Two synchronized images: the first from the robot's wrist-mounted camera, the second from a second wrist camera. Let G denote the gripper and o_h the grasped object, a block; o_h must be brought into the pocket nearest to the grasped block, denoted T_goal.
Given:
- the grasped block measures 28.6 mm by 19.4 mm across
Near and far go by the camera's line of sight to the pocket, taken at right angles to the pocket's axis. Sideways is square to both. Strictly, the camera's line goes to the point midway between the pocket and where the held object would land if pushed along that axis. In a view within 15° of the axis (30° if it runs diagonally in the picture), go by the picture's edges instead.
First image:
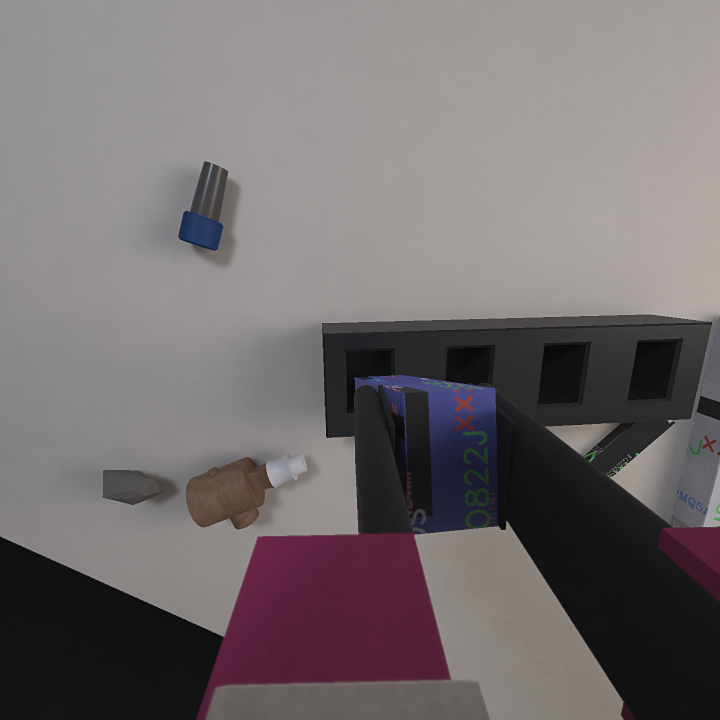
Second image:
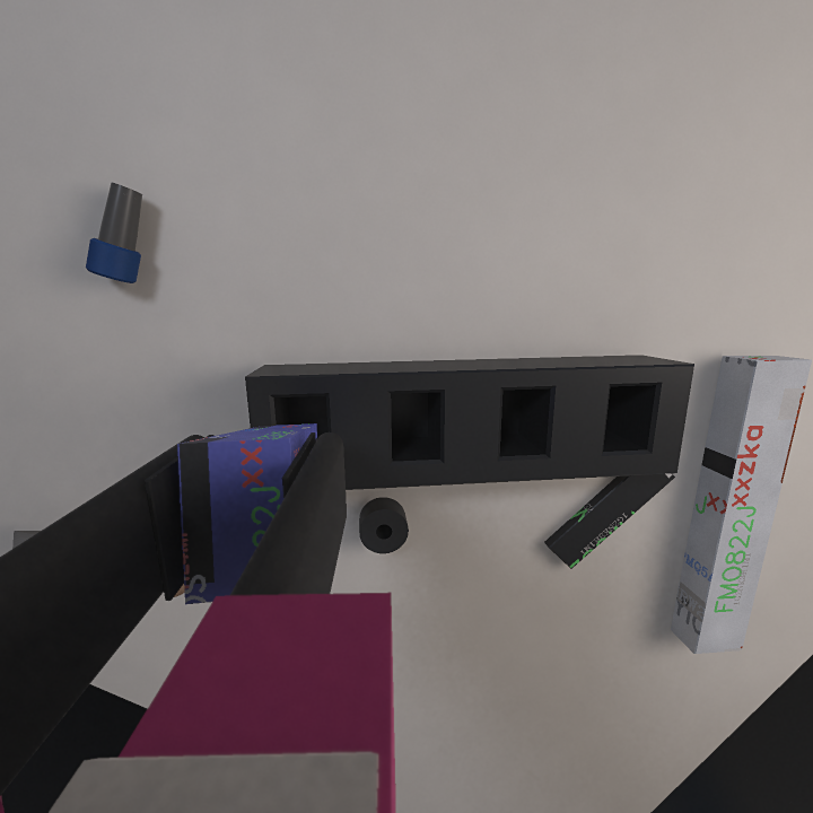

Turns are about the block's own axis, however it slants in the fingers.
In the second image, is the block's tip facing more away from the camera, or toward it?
Away

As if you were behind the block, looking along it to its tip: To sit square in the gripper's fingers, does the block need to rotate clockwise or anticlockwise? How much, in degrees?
Clockwise, 1 degree
